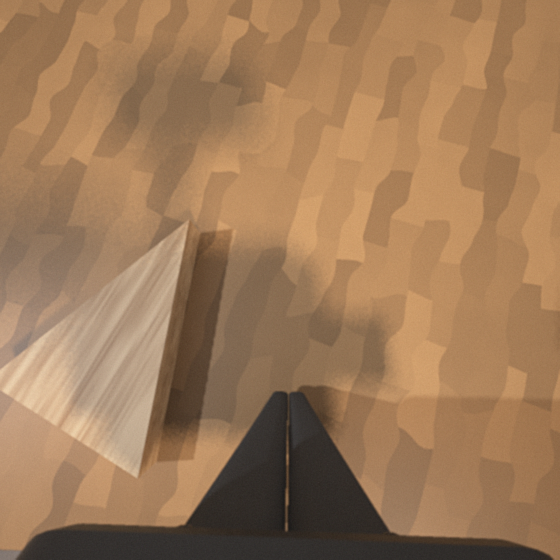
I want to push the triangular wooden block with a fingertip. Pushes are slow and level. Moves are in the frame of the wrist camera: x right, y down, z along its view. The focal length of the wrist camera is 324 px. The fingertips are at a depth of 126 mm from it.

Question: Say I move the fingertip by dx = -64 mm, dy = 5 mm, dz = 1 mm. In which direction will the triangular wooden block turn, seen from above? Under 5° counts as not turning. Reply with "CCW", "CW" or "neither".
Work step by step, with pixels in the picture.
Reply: The push goes from [288, 398] to [125, 409].
In the picture, it goes mostly left.
The center of mass is at [117, 352].
The push's line passes below the center of mass.
Pushing left, below the center of mass, turns it clockwise.
Answer: CW
